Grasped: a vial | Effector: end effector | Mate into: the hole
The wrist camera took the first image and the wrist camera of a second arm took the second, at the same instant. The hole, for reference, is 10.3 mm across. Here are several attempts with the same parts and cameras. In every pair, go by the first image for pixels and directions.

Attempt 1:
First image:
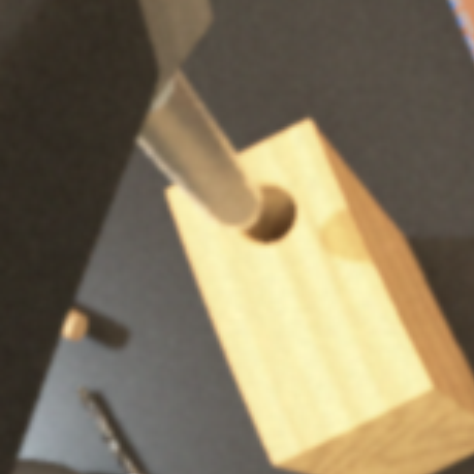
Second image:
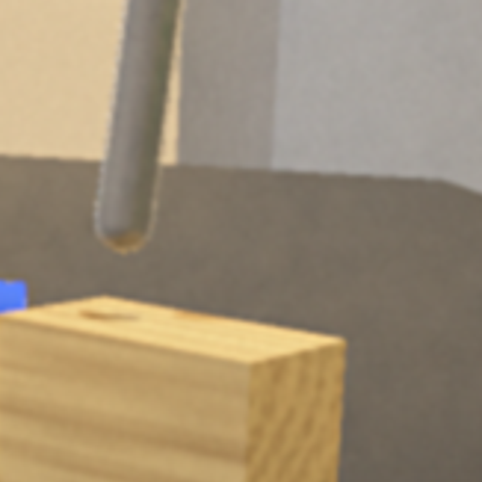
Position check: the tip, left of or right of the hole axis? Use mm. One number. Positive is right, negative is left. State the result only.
-0.1
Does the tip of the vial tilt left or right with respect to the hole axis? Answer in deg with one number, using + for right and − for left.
-7

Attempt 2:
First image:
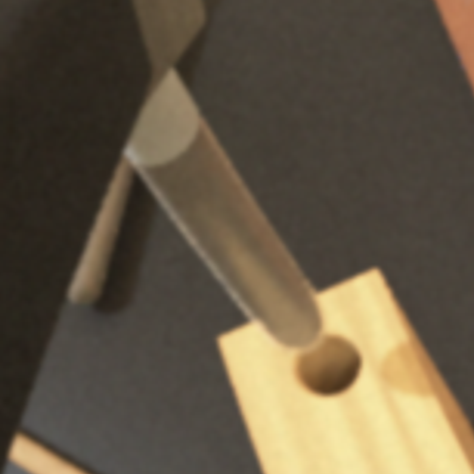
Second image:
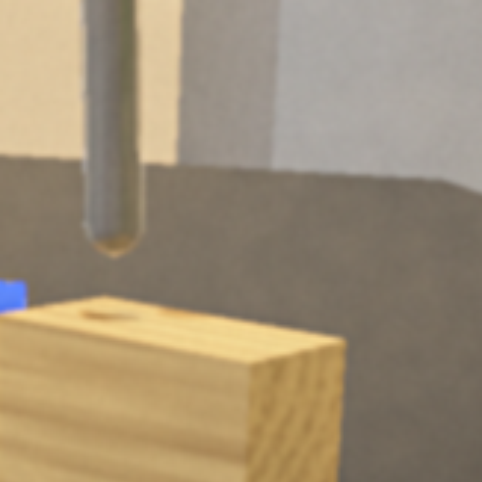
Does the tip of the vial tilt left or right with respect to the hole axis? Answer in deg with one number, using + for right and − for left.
2

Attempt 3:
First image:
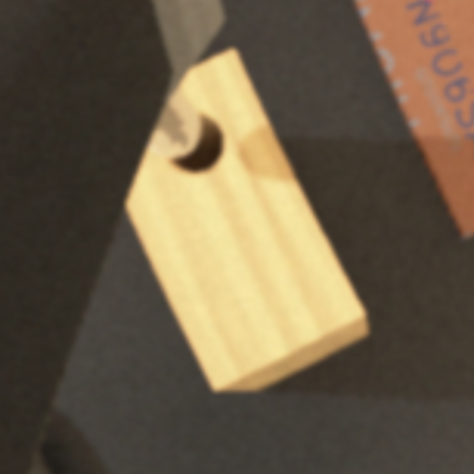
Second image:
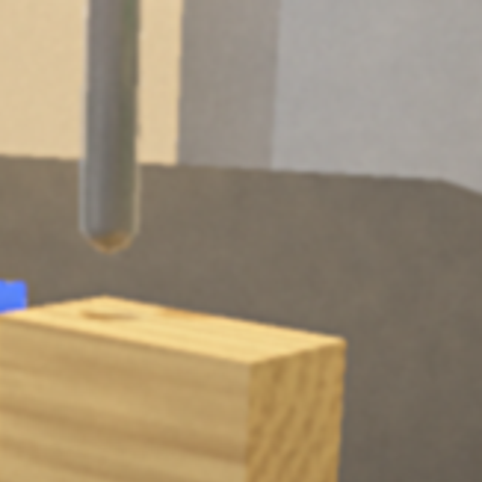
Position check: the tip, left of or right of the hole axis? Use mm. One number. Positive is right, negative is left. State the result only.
-1.3
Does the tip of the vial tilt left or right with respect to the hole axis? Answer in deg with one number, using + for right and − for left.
0

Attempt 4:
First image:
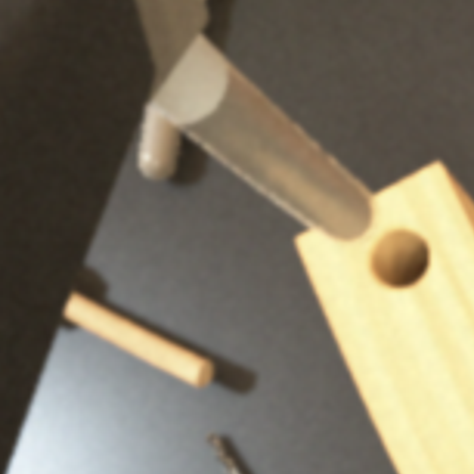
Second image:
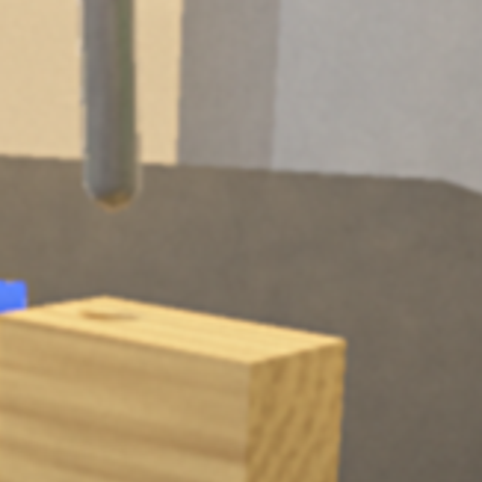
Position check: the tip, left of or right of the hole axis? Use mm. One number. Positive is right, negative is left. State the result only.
-0.3
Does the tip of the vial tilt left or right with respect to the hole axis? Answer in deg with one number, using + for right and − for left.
3

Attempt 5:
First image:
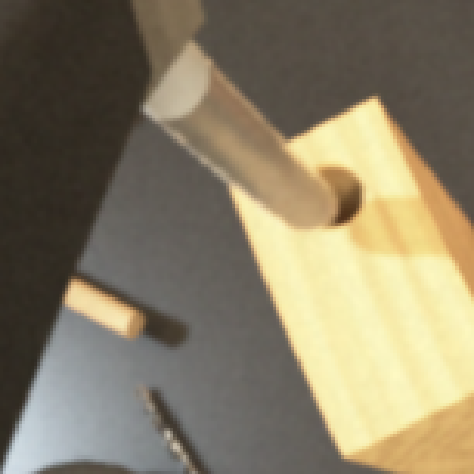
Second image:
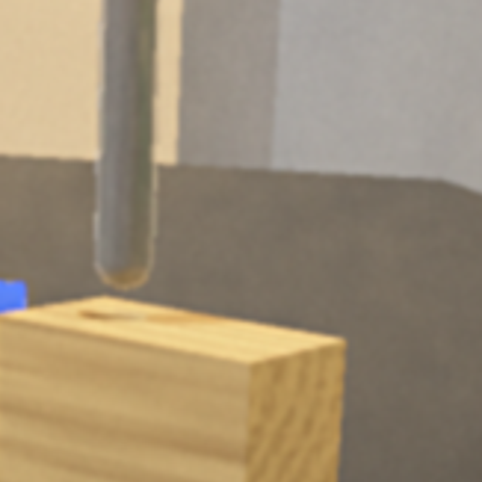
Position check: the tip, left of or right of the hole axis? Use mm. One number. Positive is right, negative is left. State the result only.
-0.1
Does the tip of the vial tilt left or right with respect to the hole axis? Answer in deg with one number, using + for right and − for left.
0
